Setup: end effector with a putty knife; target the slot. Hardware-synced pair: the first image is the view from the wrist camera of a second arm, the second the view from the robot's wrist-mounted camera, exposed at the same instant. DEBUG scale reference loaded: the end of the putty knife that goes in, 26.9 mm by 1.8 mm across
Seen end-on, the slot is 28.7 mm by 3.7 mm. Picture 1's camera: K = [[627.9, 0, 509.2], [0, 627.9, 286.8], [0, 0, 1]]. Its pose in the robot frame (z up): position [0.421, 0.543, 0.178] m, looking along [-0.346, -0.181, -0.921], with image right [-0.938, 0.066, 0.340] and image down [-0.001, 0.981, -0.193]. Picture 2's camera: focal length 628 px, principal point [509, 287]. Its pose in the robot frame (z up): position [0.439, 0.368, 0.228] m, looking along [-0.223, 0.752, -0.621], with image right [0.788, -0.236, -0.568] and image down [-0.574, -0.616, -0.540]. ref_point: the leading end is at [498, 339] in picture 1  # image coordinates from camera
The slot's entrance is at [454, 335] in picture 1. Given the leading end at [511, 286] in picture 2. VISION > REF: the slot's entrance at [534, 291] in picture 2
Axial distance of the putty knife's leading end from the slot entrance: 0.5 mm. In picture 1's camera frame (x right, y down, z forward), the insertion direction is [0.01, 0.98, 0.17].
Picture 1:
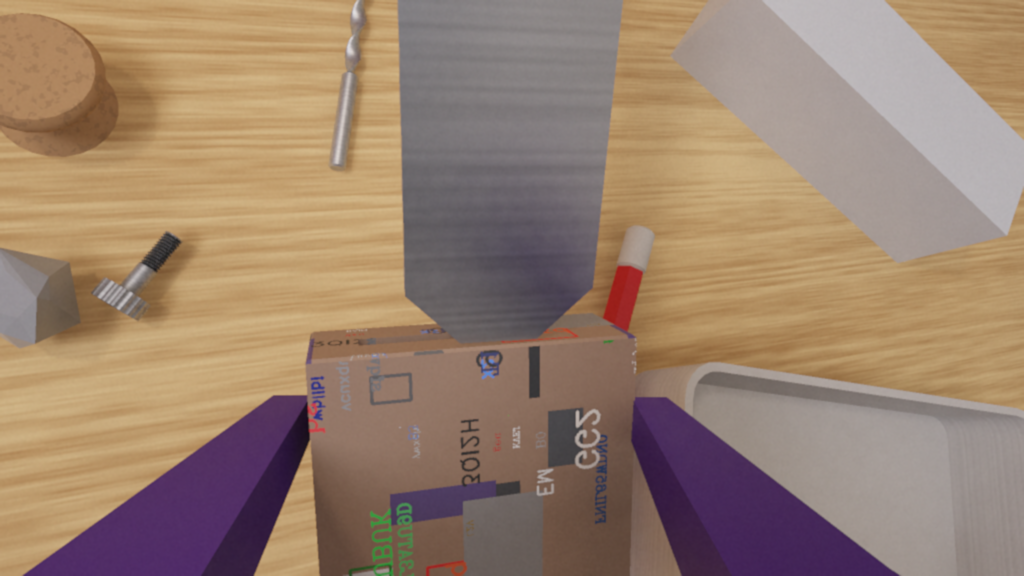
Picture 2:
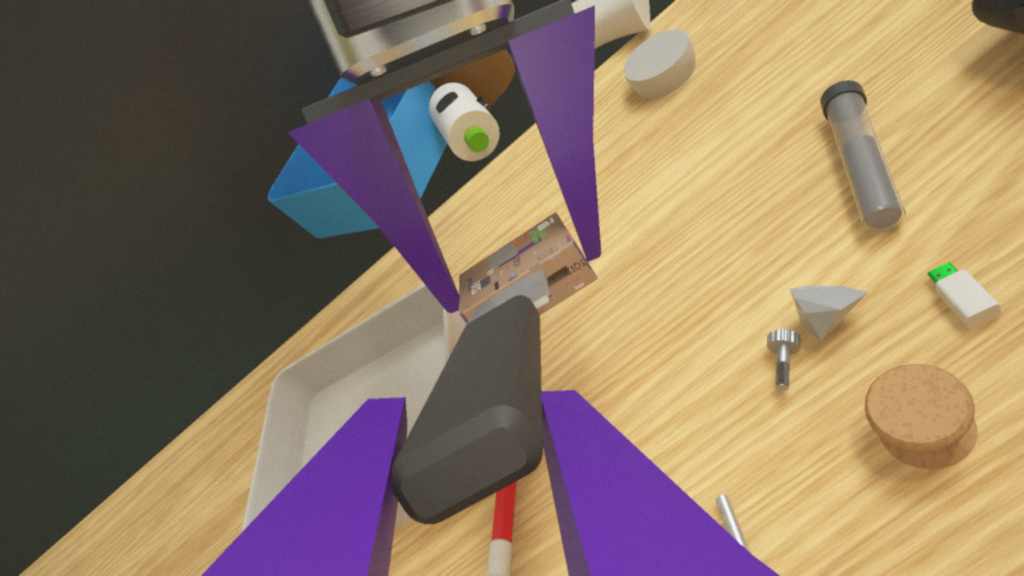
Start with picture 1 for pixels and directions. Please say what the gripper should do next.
Swing the putty knife's tail end 2.2° to the left and 13.2° away from the viewer, pivoting on its leading end. Turn it 2.5° anticlockwise, as seen from its tail end. Move the putty knife 7 mm to the left and 5 mm away from the viewer. Then push it straight in.
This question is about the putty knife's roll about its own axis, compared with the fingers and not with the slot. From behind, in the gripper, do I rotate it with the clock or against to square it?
with
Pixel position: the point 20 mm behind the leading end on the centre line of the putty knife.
[504, 207]
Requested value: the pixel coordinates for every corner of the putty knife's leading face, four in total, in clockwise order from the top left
[459, 340], [535, 335], [537, 338], [460, 343]
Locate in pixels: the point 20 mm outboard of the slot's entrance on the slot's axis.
[450, 204]
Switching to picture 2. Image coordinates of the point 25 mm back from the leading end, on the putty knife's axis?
[508, 299]
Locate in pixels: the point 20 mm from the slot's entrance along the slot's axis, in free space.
[541, 313]
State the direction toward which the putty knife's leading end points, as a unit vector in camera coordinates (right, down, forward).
[0.04, -0.16, 0.99]
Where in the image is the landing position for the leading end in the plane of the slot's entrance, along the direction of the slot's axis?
[511, 286]
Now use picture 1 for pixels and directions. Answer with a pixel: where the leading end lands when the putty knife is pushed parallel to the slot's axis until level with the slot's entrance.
[498, 342]
